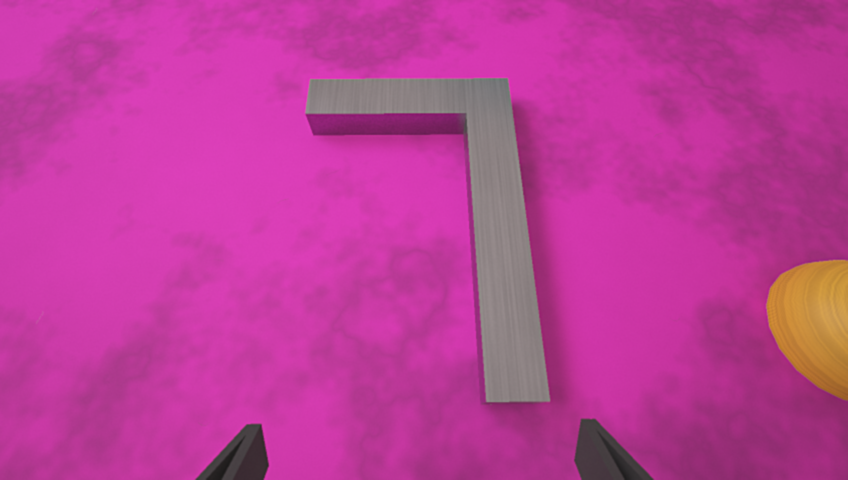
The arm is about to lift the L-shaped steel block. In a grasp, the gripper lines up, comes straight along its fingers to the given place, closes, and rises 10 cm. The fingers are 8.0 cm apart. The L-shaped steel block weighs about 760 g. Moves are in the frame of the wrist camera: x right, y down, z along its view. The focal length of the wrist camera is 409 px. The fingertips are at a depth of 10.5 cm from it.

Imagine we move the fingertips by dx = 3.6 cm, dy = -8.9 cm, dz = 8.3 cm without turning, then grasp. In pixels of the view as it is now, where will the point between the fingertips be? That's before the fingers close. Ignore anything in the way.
(501, 159)

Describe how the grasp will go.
The fingers miss it, and close on air.

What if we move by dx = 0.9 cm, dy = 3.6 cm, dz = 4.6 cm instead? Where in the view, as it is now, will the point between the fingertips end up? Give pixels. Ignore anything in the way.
(447, 479)

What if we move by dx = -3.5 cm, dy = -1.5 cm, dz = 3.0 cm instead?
(316, 351)

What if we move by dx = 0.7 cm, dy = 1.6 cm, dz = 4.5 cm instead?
(441, 425)

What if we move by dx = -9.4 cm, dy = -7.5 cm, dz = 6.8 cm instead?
(200, 186)
